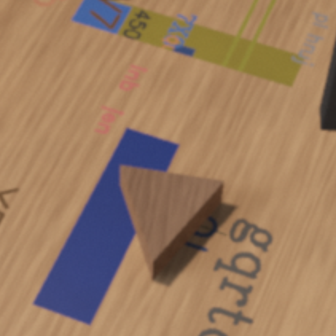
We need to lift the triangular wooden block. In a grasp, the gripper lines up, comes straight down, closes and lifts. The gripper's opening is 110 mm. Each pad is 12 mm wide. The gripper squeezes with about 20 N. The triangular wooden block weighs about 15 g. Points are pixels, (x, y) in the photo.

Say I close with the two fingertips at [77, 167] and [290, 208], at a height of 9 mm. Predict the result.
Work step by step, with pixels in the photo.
Way in: clear.
The fingers overlap it by 9 mm from their tips.
Width at the pads: 52 mm
Once gripped, the pads press on it head-on.
Weight: about 15 g
Center of mass: [165, 211], 16 mm horizontally from the middle of where it's gripped
The pads can hold that.
Answer: It's held firmly, and lifts cleanly.
